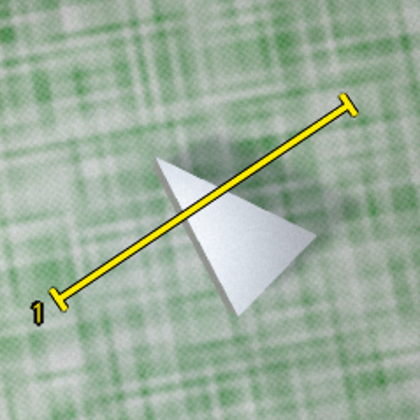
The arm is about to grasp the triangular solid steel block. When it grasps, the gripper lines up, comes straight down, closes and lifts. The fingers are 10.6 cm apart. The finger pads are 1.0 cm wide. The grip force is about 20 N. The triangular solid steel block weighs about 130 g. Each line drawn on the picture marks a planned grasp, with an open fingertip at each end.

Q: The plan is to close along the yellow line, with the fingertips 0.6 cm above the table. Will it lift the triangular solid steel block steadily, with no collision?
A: Yes
